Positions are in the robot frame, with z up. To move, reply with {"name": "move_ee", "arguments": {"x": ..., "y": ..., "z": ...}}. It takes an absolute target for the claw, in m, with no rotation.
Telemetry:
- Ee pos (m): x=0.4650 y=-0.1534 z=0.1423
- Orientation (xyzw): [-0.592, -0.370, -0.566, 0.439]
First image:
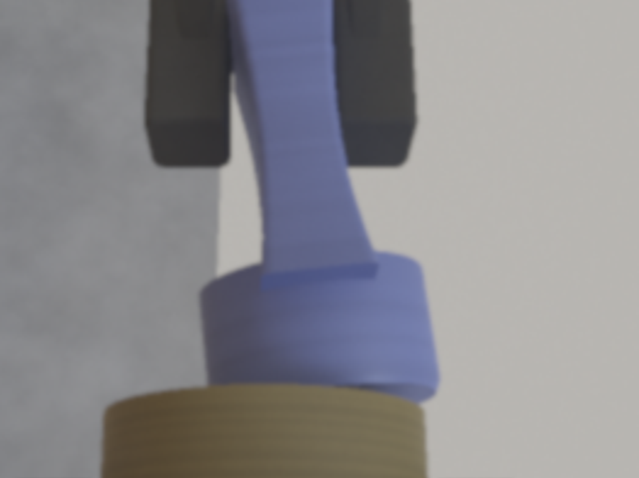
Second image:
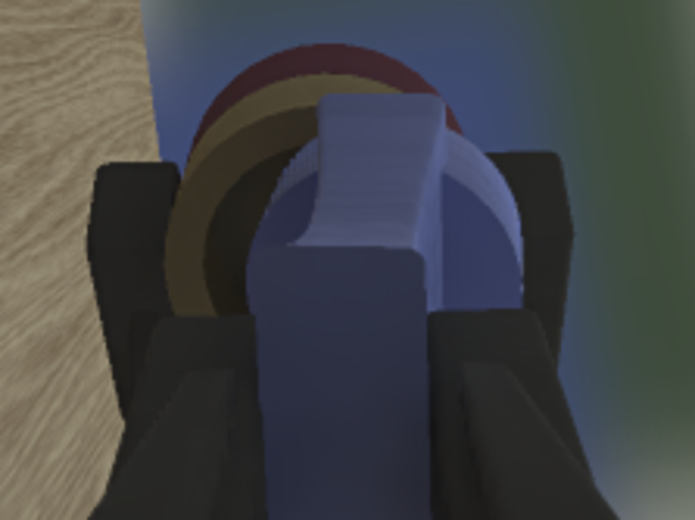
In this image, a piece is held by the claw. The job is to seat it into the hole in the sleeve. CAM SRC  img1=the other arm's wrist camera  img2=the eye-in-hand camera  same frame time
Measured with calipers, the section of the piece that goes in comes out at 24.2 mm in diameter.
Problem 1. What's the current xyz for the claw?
x=0.4650 y=-0.1534 z=0.1423
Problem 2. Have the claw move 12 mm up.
{"name": "move_ee", "arguments": {"x": 0.4650, "y": -0.1534, "z": 0.1543}}
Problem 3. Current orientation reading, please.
[-0.592, -0.370, -0.566, 0.439]
